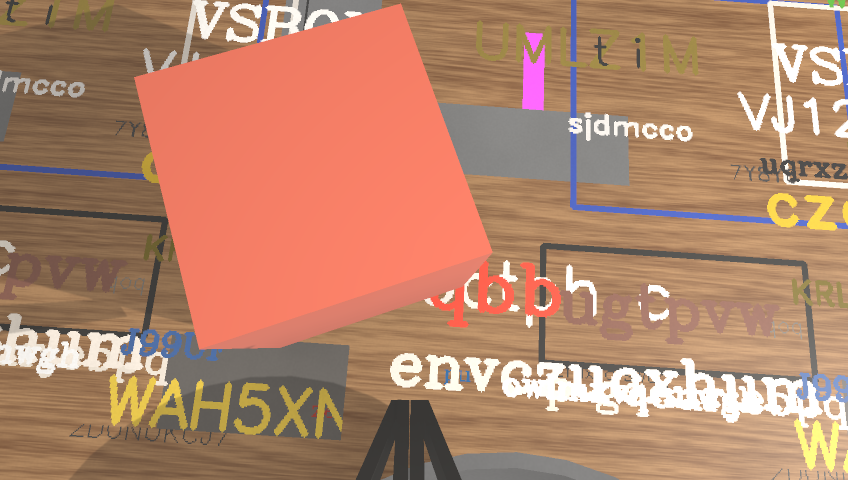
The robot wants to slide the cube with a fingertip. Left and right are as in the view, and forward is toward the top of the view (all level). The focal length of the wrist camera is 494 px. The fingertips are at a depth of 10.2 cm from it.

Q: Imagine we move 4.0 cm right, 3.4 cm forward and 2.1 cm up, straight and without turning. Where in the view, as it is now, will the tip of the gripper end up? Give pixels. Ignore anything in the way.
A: (630, 228)

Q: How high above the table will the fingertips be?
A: 8.0 cm

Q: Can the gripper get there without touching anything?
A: Yes.

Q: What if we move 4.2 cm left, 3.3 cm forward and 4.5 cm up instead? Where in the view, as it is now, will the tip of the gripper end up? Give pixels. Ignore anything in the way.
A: (88, 189)

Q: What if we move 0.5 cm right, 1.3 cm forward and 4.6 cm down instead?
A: (425, 344)

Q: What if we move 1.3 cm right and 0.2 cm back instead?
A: (472, 418)

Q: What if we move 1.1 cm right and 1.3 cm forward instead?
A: (460, 343)

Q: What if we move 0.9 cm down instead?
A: (409, 403)

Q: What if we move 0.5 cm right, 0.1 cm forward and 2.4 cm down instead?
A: (428, 392)

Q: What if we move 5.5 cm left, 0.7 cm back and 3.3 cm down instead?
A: (205, 420)
